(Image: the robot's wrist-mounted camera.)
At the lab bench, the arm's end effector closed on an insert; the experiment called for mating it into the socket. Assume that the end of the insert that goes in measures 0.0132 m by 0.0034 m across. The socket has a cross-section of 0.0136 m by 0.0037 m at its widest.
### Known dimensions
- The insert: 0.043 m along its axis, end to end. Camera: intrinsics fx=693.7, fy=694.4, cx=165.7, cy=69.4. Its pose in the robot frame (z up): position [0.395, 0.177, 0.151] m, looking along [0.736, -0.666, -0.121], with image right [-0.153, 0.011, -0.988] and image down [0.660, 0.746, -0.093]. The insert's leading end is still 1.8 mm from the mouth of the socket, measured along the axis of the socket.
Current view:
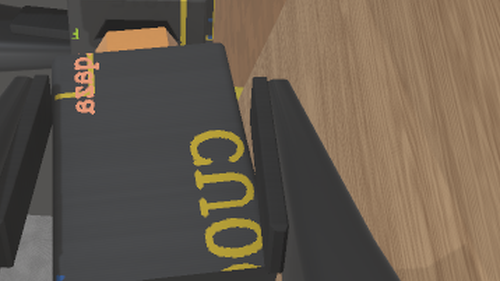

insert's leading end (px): (136, 36)
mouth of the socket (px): (137, 30)
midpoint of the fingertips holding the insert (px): (150, 96)
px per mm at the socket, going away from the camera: 5.3
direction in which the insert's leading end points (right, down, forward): [-0.11, -0.73, 0.67]
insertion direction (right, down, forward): [0.04, -0.56, 0.83]
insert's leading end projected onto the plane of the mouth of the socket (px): (137, 30)

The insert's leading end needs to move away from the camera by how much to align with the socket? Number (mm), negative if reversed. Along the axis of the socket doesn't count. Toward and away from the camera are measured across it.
0.0

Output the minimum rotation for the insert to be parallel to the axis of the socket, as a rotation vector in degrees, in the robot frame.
[11, 1, 12]

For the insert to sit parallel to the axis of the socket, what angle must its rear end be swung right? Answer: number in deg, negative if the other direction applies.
-11

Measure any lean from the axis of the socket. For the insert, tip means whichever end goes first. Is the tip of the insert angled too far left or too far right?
Too far left

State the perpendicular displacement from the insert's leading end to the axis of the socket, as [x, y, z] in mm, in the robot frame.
[0.0, 0.0, 0.0]

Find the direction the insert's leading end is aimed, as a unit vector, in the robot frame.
[0.03, -0.99, 0.10]

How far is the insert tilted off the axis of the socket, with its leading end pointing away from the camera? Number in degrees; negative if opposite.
-12

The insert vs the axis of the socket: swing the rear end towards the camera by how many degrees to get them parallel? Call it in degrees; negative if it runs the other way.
12
